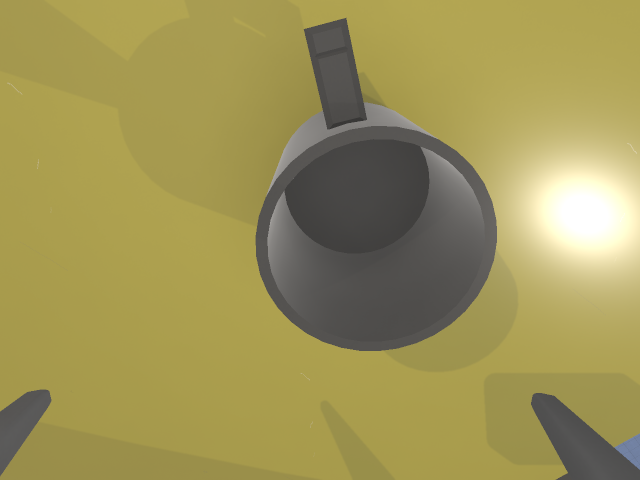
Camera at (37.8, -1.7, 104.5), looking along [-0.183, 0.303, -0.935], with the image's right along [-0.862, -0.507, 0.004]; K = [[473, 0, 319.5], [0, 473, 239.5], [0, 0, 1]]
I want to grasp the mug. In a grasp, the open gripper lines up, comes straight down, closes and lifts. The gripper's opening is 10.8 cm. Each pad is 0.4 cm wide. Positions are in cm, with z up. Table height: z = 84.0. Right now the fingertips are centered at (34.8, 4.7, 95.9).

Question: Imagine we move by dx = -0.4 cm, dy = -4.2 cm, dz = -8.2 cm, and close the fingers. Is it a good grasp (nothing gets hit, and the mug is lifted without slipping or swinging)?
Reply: Yes

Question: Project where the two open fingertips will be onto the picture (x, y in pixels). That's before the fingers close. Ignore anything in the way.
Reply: (220, 166) and (519, 170)

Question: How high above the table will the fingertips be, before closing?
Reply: 3.7 cm
